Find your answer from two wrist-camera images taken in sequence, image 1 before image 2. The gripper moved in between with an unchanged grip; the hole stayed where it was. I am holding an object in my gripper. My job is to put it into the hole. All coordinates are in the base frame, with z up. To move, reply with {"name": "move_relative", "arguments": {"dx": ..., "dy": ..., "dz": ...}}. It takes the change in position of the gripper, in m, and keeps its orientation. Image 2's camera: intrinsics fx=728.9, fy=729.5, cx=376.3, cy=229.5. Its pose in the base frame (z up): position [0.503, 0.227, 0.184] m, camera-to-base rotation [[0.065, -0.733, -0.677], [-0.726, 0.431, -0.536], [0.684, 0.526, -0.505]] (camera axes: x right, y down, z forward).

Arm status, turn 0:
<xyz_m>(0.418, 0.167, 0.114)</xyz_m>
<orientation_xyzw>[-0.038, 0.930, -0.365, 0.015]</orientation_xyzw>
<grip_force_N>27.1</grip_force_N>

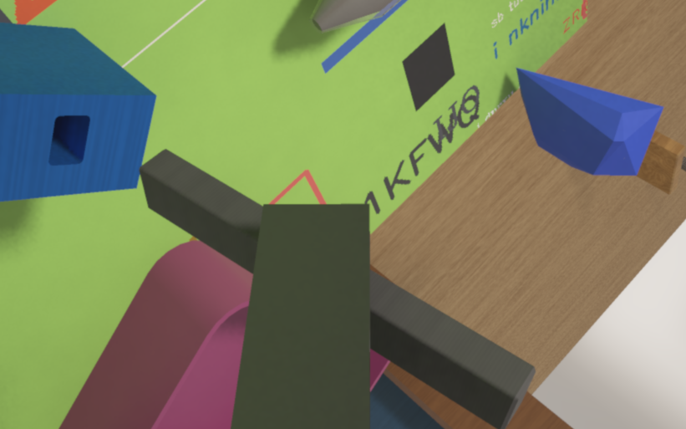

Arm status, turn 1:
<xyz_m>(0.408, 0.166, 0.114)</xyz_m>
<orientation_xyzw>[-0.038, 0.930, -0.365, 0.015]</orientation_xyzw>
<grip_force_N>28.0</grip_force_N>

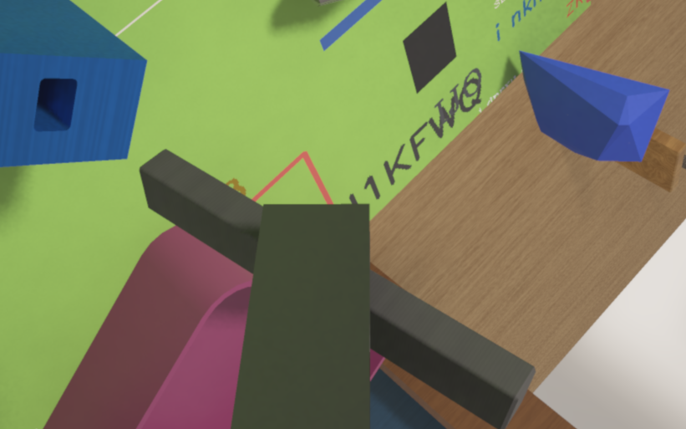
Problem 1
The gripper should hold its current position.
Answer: {"name": "move_relative", "arguments": {"dx": 0.000, "dy": 0.000, "dz": 0.000}}
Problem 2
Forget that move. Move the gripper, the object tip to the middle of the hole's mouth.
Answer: {"name": "move_relative", "arguments": {"dx": 0.000, "dy": 0.003, "dz": -0.035}}
